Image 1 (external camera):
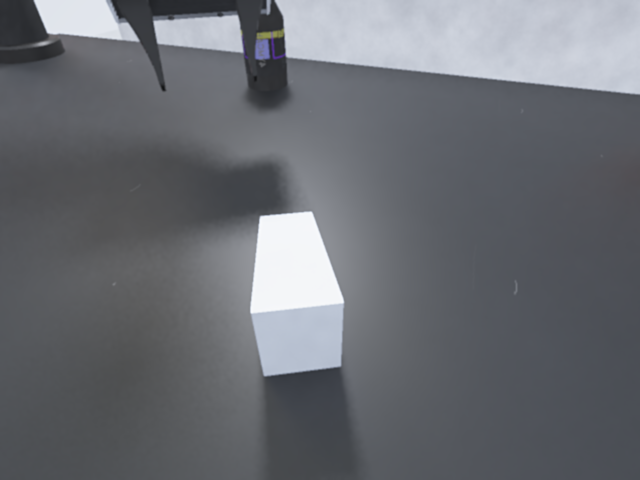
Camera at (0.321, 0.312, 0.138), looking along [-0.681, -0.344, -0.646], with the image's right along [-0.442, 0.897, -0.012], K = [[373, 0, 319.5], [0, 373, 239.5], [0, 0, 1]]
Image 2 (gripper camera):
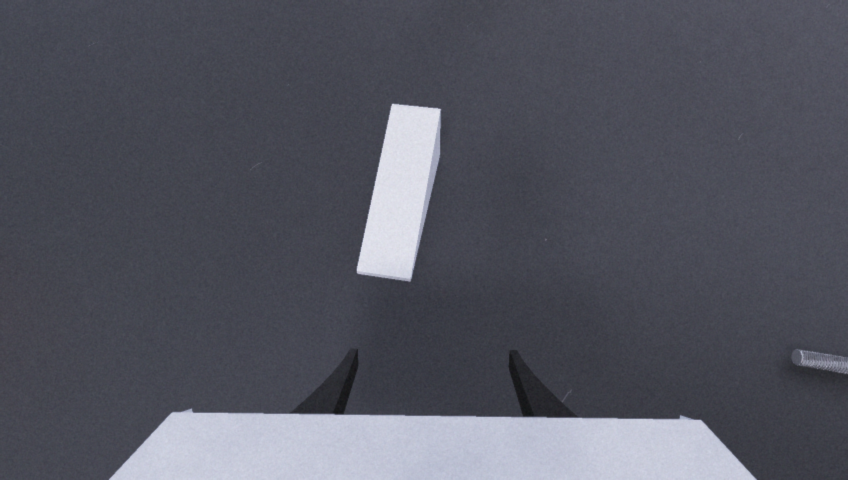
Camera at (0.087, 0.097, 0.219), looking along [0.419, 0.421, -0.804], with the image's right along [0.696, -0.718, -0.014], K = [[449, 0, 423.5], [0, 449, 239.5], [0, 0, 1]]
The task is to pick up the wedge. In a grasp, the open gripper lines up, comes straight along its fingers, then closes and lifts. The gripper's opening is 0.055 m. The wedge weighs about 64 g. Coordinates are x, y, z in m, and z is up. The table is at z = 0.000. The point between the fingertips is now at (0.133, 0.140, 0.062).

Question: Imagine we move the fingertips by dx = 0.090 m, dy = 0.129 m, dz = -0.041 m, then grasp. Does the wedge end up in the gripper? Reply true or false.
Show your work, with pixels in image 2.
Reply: Open fingertips: (340, 150) and (426, 151)
Their height above the table: 0.021 m
Way in: a finger hits the wedge at (429, 157).
Answer: false
